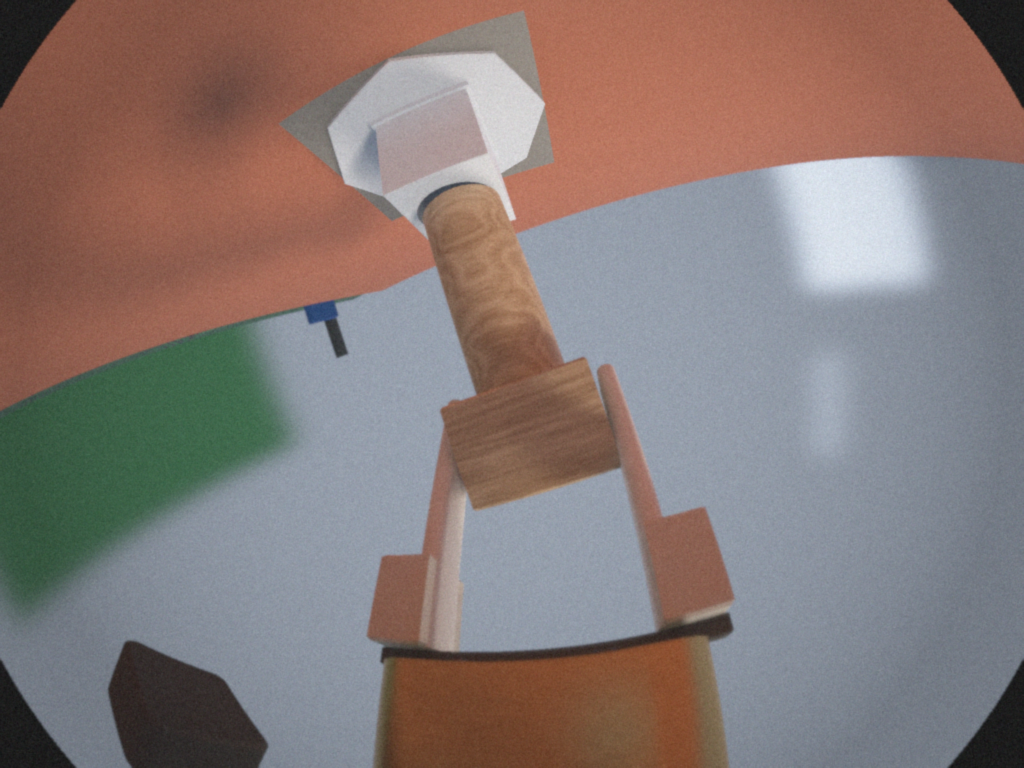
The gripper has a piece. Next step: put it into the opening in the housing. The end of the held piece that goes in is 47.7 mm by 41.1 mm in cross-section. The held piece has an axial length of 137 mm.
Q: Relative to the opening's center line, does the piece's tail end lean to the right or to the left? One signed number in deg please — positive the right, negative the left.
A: 4
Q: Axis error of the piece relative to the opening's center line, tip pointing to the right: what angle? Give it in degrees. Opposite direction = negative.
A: -4
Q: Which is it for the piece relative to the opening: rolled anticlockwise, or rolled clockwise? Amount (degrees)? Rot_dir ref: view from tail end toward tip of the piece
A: 0°
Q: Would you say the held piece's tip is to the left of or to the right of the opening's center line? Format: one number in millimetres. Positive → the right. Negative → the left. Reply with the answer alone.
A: 1.9
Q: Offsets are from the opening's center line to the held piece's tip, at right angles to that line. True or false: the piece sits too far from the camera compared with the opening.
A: False
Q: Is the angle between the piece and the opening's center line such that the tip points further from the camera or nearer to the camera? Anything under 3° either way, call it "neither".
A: neither
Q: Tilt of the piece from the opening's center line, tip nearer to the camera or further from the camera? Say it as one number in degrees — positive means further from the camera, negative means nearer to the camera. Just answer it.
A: 1
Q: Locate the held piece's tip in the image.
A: (461, 209)
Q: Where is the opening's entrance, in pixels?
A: (457, 207)
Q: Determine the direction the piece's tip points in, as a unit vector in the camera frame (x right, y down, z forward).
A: [-0.32, -0.94, 0.10]
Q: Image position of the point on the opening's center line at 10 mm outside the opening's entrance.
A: (460, 222)
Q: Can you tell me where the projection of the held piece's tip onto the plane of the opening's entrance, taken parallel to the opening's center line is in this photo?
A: (460, 204)
